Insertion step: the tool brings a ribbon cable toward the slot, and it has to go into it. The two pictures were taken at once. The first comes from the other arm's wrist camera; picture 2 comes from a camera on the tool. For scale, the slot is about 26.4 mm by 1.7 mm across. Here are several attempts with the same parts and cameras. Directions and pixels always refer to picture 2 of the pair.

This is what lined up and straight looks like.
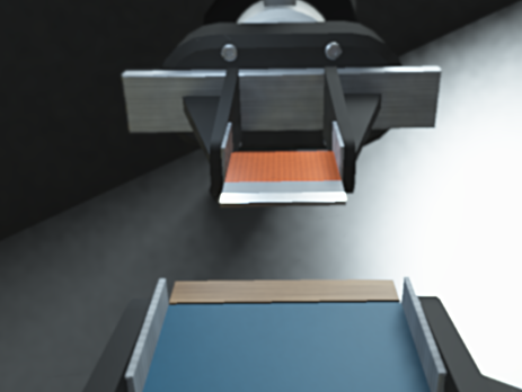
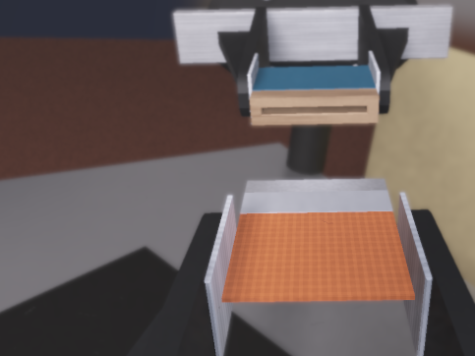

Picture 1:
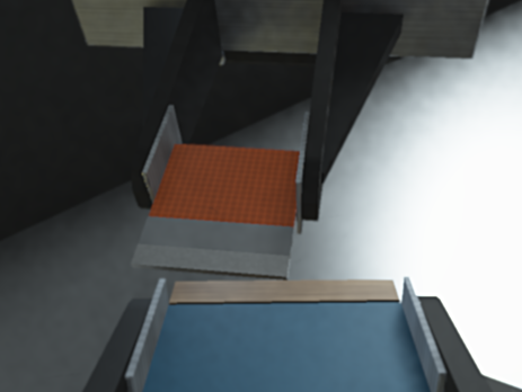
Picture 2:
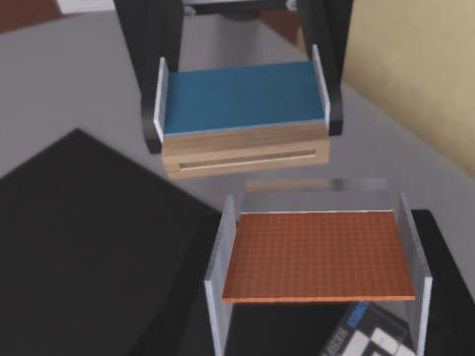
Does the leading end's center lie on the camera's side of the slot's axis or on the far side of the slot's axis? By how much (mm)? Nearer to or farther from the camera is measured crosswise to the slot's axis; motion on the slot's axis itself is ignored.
0.2 mm to the camera's side
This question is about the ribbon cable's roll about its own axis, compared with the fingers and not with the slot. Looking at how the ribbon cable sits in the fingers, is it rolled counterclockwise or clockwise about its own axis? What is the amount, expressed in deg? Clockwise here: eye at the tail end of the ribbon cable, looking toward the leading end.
0 degrees
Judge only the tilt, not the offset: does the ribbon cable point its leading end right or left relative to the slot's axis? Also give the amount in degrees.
7 degrees right
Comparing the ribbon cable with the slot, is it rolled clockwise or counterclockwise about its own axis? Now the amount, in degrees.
0 degrees

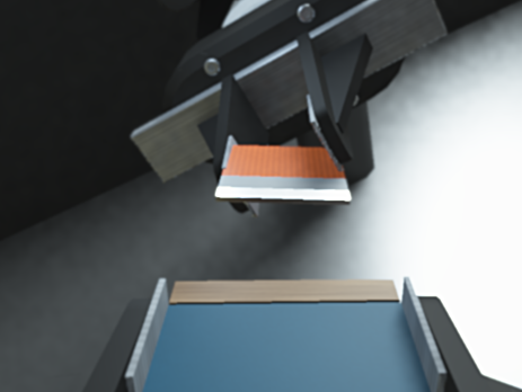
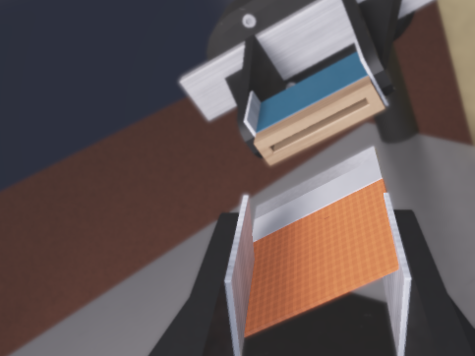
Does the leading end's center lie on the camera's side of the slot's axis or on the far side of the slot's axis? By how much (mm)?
3.3 mm to the camera's side
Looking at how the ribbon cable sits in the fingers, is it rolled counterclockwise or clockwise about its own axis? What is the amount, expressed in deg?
30 degrees counterclockwise
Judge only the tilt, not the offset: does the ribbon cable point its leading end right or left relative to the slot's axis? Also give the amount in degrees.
1 degree right
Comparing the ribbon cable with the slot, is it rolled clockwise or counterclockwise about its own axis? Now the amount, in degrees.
2 degrees counterclockwise

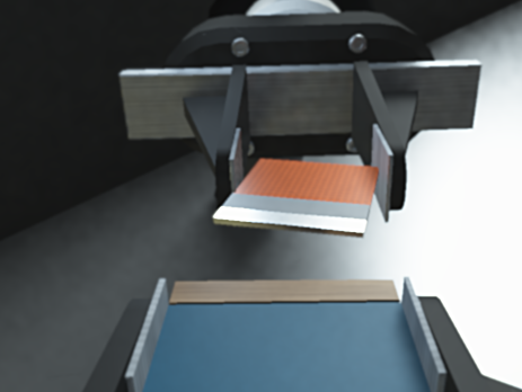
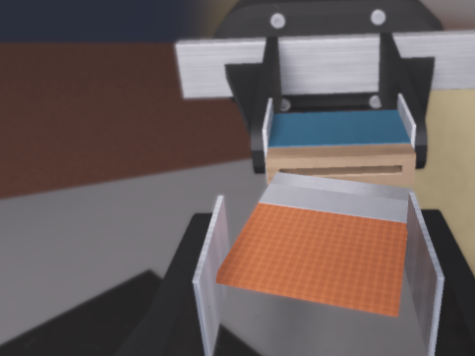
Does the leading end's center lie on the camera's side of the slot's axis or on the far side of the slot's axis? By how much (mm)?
5.5 mm to the camera's side
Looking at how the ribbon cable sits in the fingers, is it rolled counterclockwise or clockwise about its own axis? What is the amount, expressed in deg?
0 degrees
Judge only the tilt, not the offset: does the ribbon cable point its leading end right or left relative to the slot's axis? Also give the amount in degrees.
14 degrees right
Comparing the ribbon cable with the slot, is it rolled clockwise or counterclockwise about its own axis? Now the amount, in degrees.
1 degree clockwise

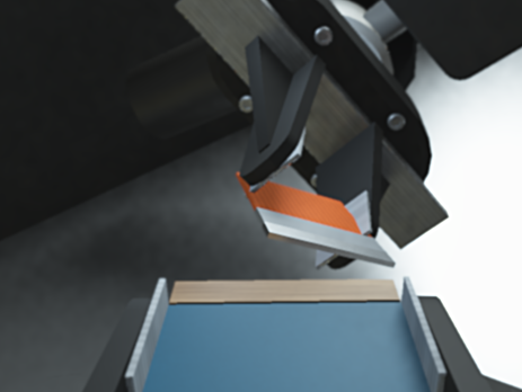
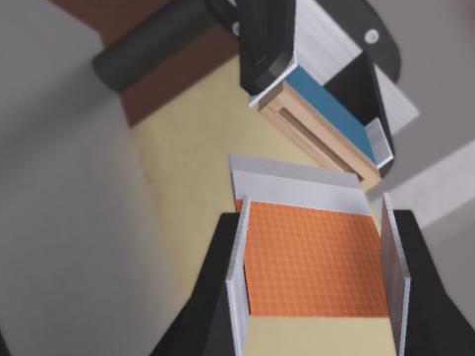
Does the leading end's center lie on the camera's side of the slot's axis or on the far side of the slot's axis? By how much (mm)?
6.9 mm to the camera's side
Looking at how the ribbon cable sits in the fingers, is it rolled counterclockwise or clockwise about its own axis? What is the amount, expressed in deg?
27 degrees clockwise
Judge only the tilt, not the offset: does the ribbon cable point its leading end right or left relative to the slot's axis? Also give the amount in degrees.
8 degrees left
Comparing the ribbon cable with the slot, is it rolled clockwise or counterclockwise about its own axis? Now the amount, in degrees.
23 degrees counterclockwise

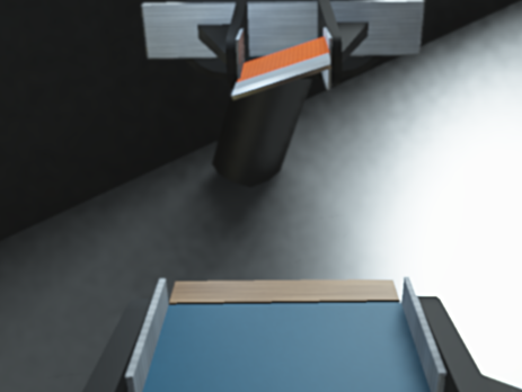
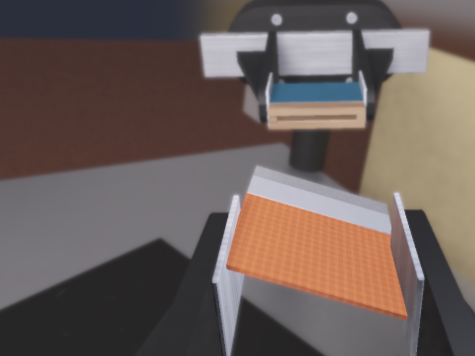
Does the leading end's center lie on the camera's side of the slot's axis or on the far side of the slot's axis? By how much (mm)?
16.9 mm to the camera's side
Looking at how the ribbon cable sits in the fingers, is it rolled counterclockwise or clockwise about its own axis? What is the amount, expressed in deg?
18 degrees clockwise
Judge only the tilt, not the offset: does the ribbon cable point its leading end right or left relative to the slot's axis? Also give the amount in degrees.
3 degrees right
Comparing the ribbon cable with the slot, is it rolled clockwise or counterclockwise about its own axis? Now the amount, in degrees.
18 degrees clockwise
